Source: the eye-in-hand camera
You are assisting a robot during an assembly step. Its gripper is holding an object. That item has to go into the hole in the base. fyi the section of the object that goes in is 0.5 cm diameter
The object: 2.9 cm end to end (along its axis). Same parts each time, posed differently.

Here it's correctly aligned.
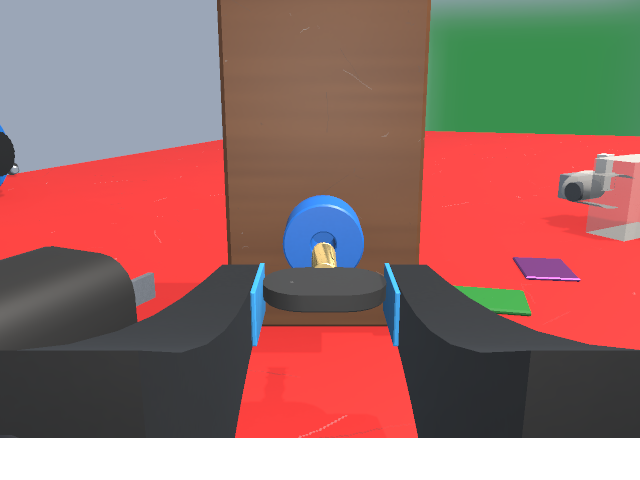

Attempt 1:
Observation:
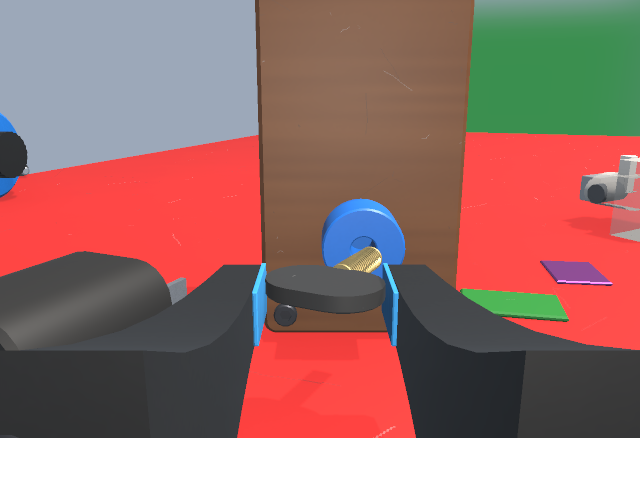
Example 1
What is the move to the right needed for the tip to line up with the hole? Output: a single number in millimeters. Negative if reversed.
-1

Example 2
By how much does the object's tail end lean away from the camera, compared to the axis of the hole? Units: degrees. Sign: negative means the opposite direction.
-9

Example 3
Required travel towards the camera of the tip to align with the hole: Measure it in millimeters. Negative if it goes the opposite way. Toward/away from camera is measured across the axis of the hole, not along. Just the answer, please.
0
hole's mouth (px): (363, 249)
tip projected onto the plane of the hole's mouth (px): (369, 250)

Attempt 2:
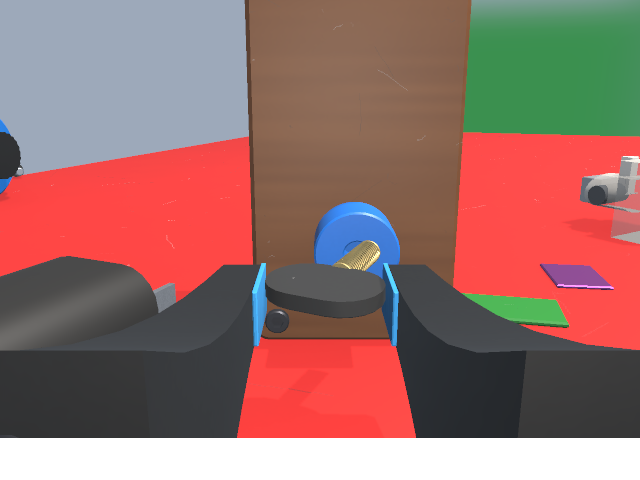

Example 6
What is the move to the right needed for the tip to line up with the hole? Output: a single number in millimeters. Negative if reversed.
-3

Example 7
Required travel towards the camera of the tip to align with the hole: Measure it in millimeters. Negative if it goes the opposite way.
0
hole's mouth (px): (357, 254)
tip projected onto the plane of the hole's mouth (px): (369, 249)

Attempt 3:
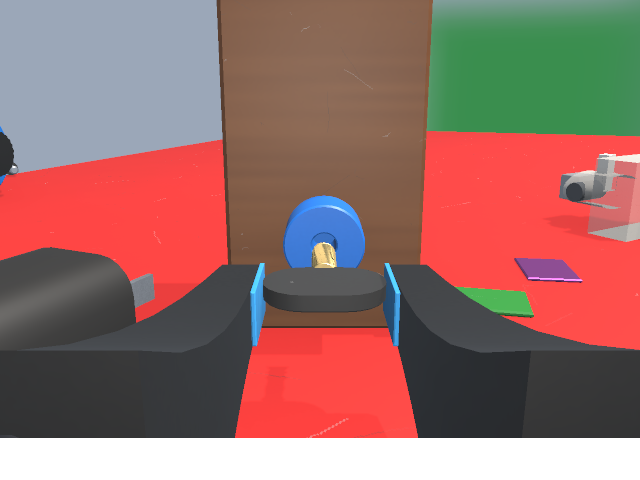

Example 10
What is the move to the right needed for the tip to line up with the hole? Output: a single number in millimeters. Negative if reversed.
0

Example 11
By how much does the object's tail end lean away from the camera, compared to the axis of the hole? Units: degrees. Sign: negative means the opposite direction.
0

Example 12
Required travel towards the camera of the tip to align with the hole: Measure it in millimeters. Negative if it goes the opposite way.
0
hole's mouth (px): (324, 245)
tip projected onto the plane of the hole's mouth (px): (323, 246)

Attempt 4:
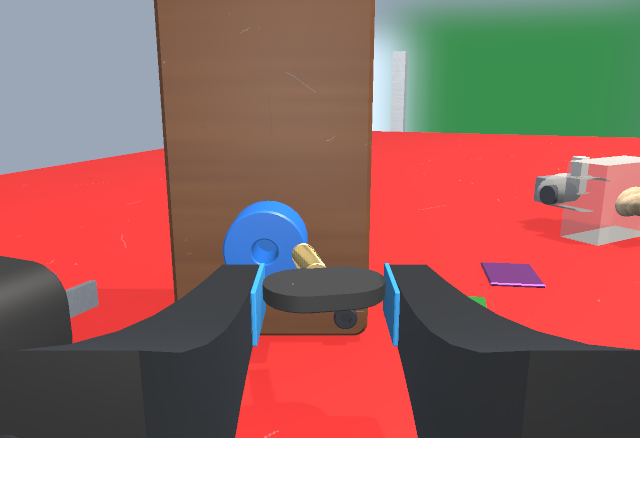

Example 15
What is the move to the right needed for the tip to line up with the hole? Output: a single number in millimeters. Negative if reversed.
-8

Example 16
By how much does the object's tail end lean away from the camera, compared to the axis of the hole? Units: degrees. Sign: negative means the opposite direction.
-3

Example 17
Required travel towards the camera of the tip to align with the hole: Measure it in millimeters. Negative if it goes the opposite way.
-2
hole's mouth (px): (264, 252)
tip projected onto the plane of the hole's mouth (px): (303, 250)
